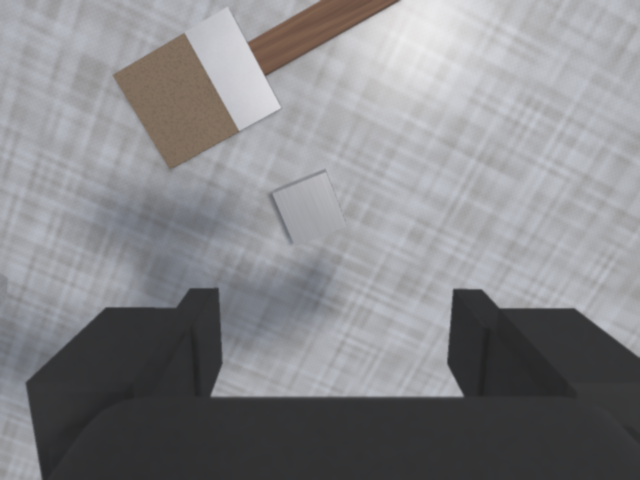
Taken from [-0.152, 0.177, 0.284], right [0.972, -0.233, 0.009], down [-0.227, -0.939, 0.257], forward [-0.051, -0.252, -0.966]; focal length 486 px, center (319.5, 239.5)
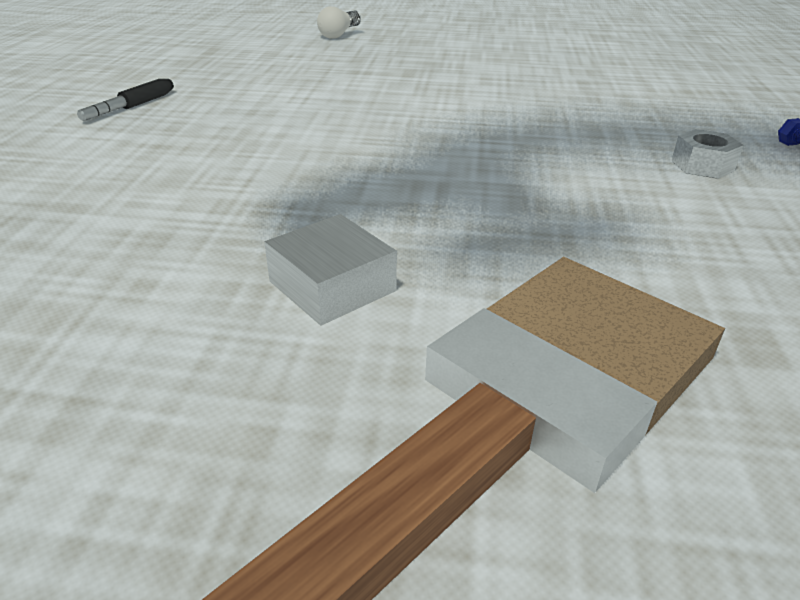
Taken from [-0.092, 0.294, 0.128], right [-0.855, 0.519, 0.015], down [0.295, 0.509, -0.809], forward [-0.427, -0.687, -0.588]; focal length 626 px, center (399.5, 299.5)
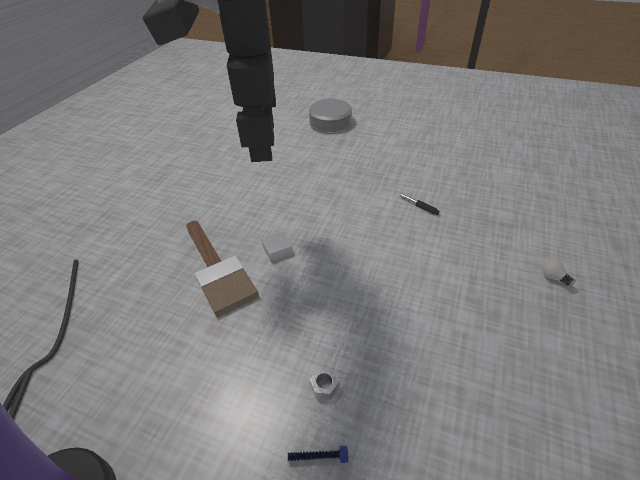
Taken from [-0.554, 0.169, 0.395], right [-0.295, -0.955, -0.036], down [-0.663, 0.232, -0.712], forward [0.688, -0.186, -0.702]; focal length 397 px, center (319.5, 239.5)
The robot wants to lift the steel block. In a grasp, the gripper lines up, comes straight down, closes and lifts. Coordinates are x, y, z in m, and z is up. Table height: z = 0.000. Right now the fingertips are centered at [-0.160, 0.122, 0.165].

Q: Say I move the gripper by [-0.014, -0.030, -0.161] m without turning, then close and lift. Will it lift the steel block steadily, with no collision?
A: No.
